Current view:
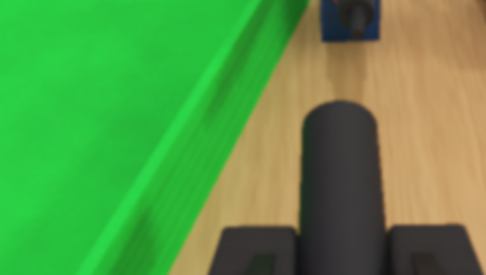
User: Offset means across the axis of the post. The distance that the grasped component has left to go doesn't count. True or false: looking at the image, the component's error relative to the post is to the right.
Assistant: False
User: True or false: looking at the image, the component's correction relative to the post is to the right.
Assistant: True
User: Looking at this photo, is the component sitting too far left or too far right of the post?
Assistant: It's sitting too far left.
